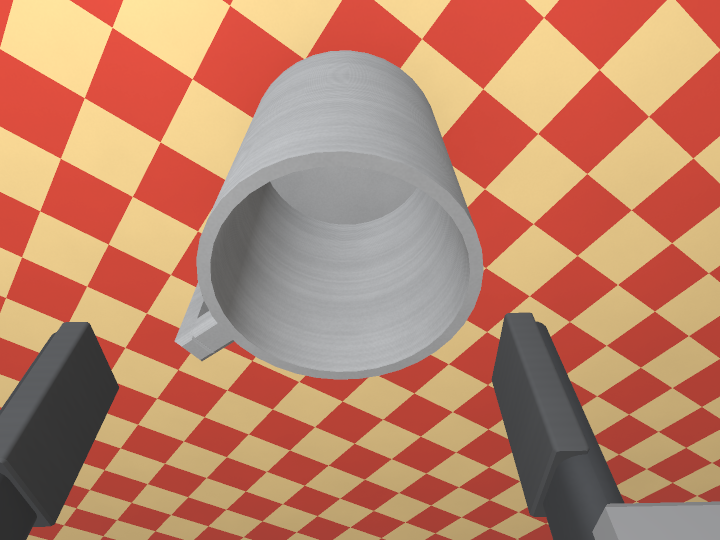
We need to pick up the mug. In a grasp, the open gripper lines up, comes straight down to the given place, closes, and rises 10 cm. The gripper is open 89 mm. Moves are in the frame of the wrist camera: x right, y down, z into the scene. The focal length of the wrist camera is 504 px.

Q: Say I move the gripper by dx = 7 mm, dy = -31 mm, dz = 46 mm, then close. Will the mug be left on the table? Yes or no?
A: No
